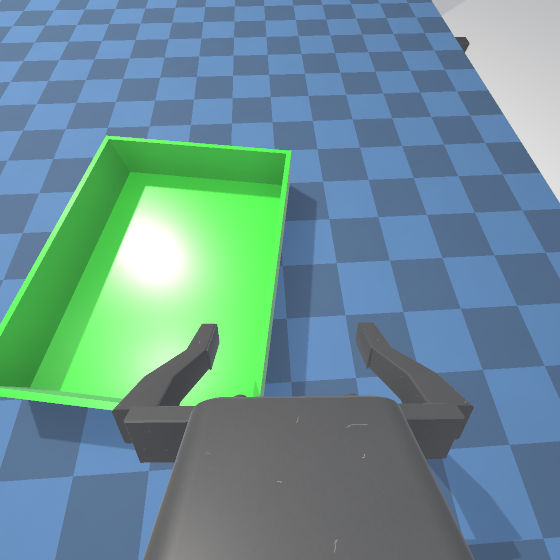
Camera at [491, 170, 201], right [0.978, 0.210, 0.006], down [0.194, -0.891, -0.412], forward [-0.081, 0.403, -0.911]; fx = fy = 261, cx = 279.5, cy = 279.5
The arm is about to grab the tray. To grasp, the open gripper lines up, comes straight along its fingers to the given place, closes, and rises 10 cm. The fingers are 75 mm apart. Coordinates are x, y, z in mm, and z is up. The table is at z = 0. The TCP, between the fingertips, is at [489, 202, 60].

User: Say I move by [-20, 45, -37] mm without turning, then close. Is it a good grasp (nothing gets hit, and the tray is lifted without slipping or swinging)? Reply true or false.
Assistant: true
